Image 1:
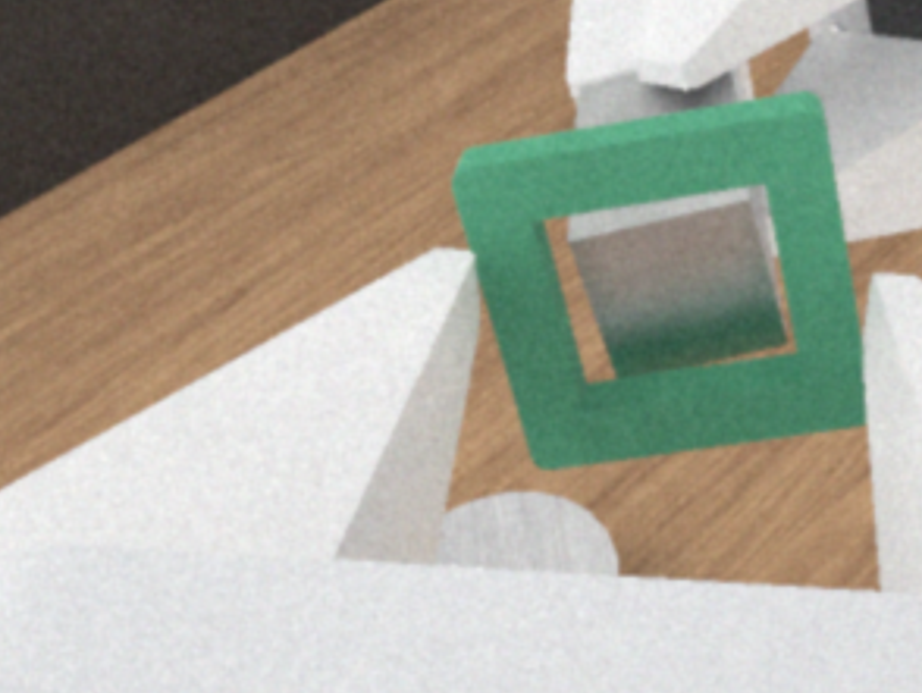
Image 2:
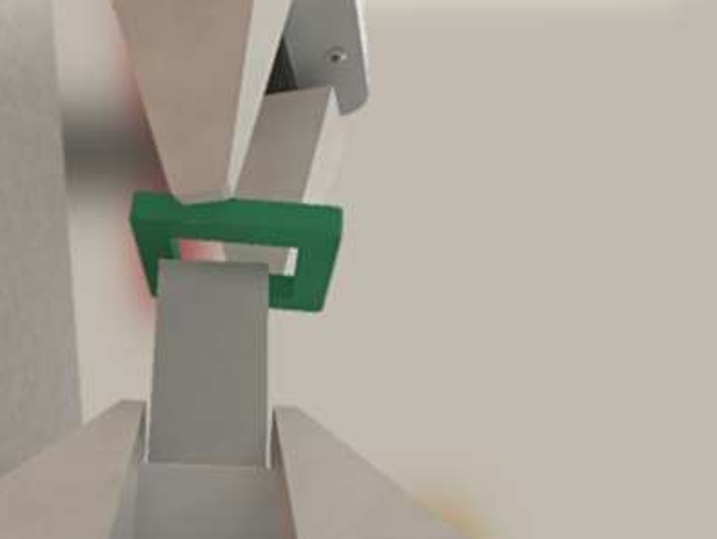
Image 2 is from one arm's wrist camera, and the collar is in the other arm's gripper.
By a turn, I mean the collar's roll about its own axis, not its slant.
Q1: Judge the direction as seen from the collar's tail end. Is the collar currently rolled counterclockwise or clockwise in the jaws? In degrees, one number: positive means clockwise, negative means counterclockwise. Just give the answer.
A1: -14
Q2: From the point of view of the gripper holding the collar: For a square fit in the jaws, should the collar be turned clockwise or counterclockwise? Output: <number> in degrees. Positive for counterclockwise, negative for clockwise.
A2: -14
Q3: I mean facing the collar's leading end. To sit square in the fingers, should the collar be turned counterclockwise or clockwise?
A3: counterclockwise
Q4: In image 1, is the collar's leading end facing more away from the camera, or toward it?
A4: away
